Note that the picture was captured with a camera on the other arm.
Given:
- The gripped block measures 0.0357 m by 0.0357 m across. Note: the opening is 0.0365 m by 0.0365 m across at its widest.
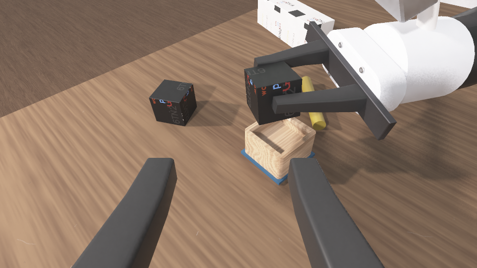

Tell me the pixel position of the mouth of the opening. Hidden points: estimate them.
(280, 130)
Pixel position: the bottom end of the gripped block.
(272, 109)
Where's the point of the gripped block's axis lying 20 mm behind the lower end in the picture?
(271, 89)
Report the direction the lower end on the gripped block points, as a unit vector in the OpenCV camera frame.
[0.09, 0.78, 0.62]
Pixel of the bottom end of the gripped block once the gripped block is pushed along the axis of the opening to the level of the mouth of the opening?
(270, 128)
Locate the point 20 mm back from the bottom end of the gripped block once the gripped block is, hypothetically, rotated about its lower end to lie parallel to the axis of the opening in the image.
(273, 90)
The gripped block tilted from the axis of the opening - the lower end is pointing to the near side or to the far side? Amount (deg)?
near side, 6°
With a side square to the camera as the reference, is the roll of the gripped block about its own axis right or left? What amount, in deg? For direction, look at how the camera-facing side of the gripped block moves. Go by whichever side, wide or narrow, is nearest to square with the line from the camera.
right, 19°
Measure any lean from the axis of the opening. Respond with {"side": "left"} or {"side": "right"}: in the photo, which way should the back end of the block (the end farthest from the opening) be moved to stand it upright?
{"side": "right"}
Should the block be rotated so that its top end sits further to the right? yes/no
yes
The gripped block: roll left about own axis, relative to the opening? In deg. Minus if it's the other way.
26
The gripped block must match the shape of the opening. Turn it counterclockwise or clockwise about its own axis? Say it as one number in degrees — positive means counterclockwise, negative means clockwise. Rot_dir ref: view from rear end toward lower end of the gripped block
26
